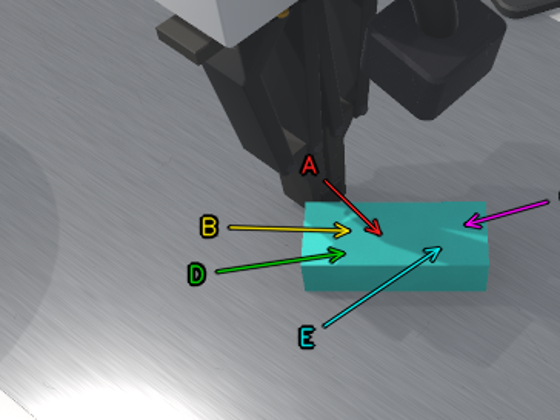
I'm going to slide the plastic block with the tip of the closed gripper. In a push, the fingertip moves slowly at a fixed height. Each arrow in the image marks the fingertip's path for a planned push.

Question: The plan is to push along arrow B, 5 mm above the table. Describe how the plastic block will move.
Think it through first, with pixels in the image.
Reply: The push goes from (229, 227) to (348, 230).
In the image, it goes mostly right.
The center of mass is at (395, 246). Projected to the push's height, it's at (395, 253).
The push's line passes above the center of mass.
Pushing right, above the center of mass, turns it clockwise.
Answer: It slides, and turns clockwise by about 15° (seen from above).
